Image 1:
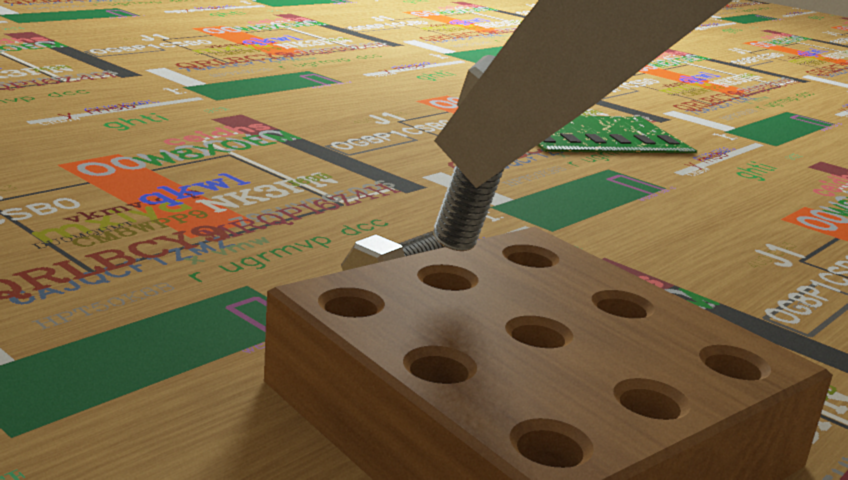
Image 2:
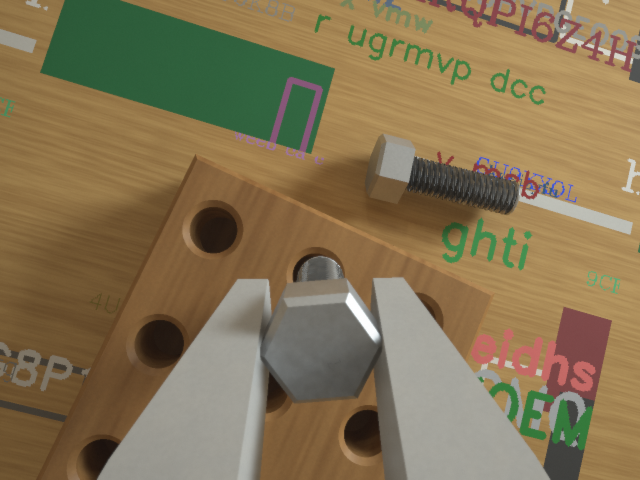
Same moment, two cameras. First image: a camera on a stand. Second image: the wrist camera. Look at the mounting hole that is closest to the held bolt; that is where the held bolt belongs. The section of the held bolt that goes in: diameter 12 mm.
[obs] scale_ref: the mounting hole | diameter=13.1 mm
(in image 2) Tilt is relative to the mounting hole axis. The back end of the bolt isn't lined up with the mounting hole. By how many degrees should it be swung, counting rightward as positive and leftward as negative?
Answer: +6.3°
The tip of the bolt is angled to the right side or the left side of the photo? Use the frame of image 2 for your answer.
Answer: It is angled to the right side.
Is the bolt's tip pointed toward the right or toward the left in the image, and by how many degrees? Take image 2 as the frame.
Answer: Toward the right, 6.3°
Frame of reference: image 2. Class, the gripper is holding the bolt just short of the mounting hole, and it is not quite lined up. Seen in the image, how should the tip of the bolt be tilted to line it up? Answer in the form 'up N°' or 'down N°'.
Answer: down 14.6°
